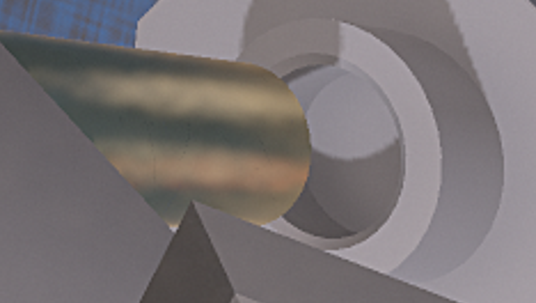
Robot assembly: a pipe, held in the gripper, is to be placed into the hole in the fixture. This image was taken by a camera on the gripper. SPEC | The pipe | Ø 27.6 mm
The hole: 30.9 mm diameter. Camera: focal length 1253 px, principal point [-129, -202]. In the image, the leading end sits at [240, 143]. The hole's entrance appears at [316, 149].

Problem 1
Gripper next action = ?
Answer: It's lined up and straight, so slide it straight in.
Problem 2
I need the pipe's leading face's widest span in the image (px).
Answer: 165 px
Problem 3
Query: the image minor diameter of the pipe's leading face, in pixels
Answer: 133 px
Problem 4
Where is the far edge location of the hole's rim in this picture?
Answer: [245, 144]
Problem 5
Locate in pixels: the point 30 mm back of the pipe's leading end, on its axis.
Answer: [126, 135]
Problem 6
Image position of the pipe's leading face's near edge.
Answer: [311, 147]
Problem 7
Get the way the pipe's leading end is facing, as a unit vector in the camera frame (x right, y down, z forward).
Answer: [0.78, 0.21, 0.59]
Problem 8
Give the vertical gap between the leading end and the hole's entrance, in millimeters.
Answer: 22 mm
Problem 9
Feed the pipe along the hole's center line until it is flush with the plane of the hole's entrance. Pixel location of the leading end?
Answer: [314, 148]
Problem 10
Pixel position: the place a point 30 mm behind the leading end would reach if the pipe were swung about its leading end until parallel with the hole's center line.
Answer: [125, 135]
